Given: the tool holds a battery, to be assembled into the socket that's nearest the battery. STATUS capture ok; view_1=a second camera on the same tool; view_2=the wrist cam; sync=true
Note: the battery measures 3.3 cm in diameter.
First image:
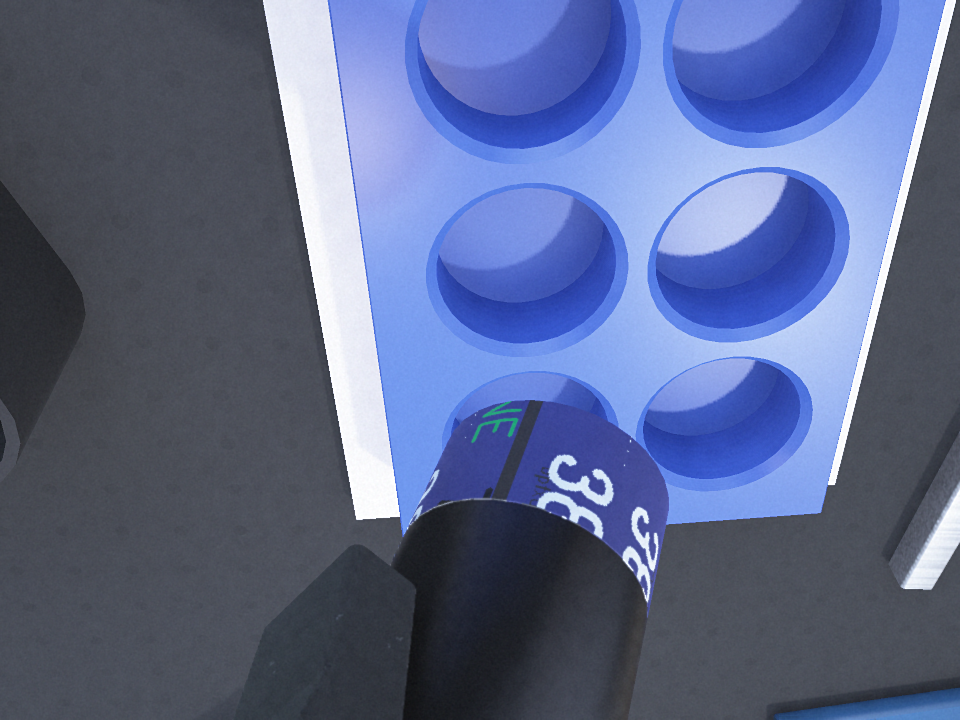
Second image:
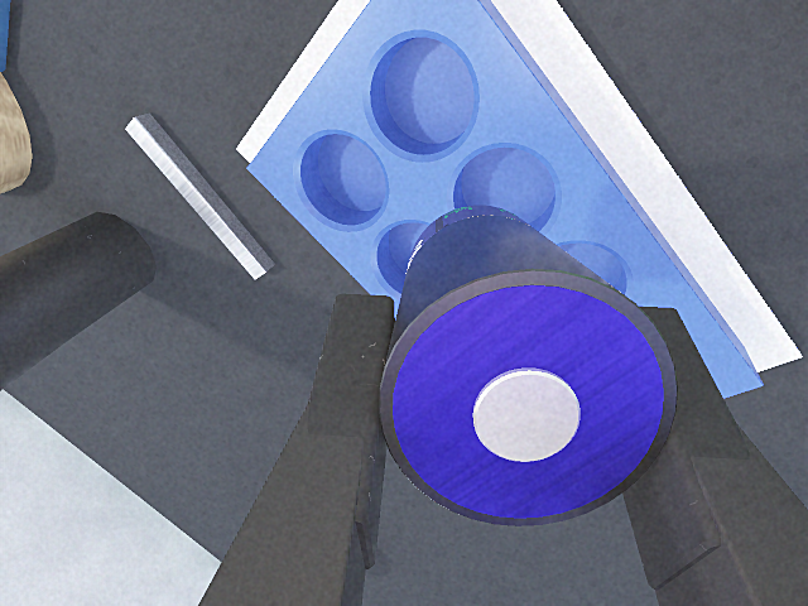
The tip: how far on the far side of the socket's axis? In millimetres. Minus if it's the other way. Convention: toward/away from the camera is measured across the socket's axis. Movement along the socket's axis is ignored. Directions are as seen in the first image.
1.2
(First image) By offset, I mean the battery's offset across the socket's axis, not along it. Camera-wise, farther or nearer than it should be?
Farther
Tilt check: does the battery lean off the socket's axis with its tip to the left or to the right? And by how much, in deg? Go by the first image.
20° right
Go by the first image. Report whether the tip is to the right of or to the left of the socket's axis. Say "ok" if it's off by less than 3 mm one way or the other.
ok
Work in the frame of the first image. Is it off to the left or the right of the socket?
left
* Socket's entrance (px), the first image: [527, 275]
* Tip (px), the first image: [553, 486]
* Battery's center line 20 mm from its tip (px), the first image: [516, 597]
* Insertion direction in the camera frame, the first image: [-0.06, -0.60, 0.80]
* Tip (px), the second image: [476, 274]
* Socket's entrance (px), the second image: [501, 201]
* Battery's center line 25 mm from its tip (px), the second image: [487, 308]
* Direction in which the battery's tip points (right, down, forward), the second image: [0.06, -0.33, 0.94]
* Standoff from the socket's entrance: 55.3 mm
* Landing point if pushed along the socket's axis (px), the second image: [503, 195]
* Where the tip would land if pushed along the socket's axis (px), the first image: [519, 282]
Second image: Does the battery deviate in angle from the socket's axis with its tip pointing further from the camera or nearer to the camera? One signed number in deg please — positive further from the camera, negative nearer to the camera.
18
